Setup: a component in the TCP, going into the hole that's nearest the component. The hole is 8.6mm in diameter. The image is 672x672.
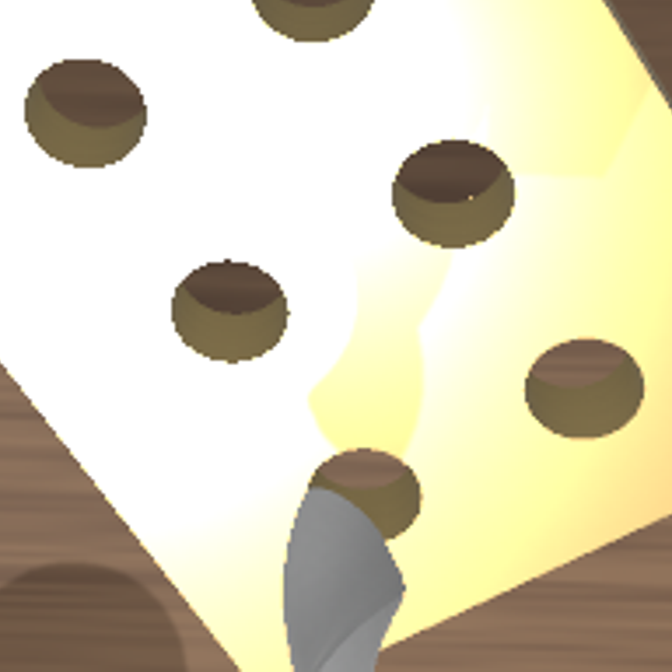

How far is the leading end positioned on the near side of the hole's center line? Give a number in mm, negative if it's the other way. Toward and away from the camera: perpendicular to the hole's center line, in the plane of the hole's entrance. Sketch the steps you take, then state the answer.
Leading end at (346, 529), hole at (364, 497)
Gap along the axis ≈ 5.6 mm
Pushed straight in, it lands at (344, 474)
Its miss has a component of 22.8 px to the near side
Scale that way ≈ 11.32 px/mm
Offset = 22.8 / 11.32 = 2.0 mm
Answer: 2.0

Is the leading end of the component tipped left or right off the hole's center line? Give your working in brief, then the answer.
Leading end at (346, 529)
10 mm back along its center line: (342, 634)
If it were straight, that would be at (348, 642)
The difference has a component of 6.2 px left
At about 15.61 px/mm, that's 6.2 / 15.61 = 0.4 mm
Its tail end leans asin(0.4 / 10) = 2° that way, so its leading end points right
Answer: Right

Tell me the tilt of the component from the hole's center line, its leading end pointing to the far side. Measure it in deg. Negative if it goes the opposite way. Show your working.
If it were straight, the component would be seen about 41° from end-on
It's seen about 38° from end-on
Its tail end leans 41 - 38 = 3° to the near side, so its leading end points to the far side
Answer: 3

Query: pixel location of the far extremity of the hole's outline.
(365, 544)

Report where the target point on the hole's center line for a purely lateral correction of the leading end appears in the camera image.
(366, 553)
